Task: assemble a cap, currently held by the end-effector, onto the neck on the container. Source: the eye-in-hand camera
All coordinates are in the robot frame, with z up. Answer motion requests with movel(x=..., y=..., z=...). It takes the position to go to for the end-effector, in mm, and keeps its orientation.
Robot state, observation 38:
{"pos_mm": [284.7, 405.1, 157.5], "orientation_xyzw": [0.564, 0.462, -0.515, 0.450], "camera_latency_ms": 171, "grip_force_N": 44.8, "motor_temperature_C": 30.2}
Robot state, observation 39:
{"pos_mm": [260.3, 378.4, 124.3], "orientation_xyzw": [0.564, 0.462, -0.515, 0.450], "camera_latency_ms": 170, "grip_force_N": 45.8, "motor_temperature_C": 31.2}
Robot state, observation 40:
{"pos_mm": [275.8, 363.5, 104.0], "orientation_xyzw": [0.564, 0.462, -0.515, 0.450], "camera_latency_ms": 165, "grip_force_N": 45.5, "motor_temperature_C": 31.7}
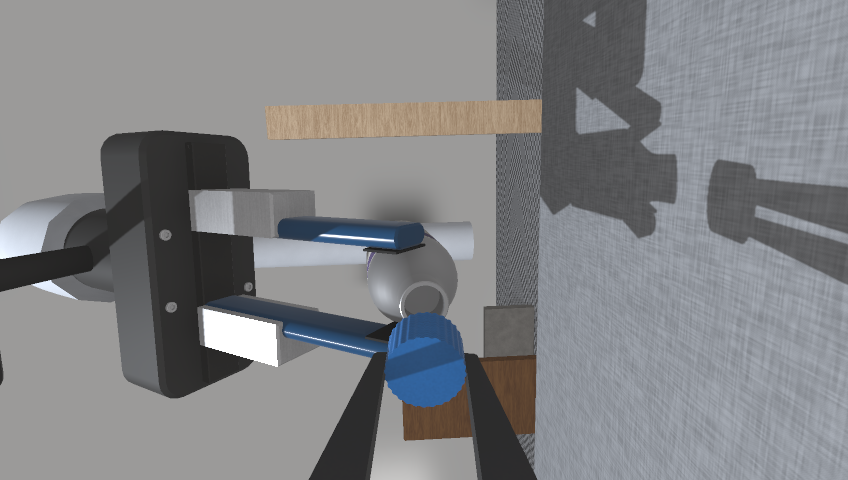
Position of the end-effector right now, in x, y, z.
[275.8, 363.5, 104.0]

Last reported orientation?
[0.564, 0.462, -0.515, 0.450]

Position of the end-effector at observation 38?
[284.7, 405.1, 157.5]
